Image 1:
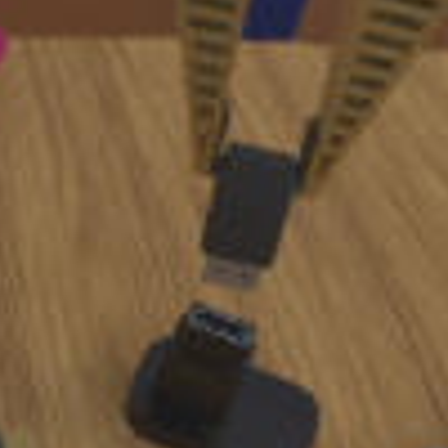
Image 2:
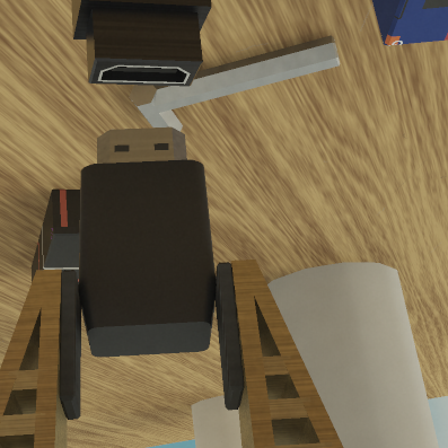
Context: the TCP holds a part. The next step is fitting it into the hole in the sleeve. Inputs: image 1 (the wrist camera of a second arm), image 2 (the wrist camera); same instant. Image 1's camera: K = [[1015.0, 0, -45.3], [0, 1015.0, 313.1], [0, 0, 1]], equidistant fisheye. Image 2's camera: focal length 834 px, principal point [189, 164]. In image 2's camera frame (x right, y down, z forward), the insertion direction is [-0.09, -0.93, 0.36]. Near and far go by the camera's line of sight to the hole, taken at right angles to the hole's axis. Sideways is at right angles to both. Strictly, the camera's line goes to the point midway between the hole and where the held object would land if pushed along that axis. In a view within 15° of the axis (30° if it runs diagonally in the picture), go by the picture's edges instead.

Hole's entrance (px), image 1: [220, 324]
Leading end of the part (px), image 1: [228, 282]
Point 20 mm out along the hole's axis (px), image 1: [239, 277]
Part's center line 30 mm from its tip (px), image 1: [255, 178]
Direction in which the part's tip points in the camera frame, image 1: [-0.07, 0.80, 0.60]
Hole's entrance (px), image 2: [145, 74]
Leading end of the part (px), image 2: [141, 136]
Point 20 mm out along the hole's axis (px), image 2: [154, 184]
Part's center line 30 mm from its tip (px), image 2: [148, 299]
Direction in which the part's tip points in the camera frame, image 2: [-0.07, -0.77, 0.63]
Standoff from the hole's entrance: 12.9 mm
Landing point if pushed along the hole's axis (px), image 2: [135, 65]
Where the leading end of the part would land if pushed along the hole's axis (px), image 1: [216, 312]
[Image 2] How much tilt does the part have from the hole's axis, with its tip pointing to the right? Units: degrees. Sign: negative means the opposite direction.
1
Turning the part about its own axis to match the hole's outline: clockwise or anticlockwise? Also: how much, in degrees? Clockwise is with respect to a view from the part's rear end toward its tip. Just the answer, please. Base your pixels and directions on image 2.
Clockwise, 11°
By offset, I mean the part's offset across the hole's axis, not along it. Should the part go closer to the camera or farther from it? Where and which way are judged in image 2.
Farther
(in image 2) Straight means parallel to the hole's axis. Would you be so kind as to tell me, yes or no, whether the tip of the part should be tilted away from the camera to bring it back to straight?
No
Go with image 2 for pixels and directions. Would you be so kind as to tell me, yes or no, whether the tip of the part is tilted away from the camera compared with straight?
Yes
